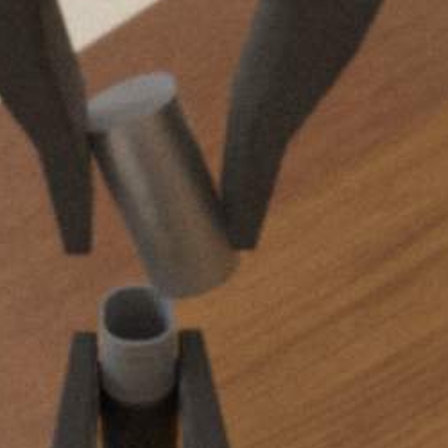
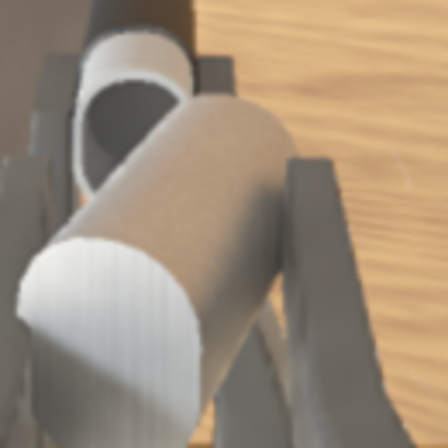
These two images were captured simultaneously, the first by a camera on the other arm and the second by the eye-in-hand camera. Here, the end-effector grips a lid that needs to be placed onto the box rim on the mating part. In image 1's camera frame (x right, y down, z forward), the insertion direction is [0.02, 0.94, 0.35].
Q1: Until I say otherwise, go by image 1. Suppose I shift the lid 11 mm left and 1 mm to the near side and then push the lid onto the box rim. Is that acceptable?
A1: Not yet. Swing the lid's rear end 20° right, pivoting on its leading end. Then make that move, and guide it straight on.
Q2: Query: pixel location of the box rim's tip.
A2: (137, 312)
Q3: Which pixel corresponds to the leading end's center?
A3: (194, 261)
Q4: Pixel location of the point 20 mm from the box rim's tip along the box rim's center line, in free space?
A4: (135, 219)
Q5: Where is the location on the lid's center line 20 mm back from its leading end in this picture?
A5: (156, 169)
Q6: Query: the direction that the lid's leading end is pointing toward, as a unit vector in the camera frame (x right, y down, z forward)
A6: [0.36, 0.87, 0.34]
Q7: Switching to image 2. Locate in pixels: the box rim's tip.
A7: (133, 143)
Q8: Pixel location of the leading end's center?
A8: (228, 184)
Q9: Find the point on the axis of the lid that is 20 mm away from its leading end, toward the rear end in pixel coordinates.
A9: (163, 275)
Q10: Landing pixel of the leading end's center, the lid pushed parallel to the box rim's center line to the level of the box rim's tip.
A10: (224, 142)
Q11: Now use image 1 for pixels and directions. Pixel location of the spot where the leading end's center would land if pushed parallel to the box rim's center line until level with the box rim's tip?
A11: (193, 310)
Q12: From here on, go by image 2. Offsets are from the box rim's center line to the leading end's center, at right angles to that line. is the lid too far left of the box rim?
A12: no
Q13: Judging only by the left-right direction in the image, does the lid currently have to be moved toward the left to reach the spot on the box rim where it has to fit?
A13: Yes
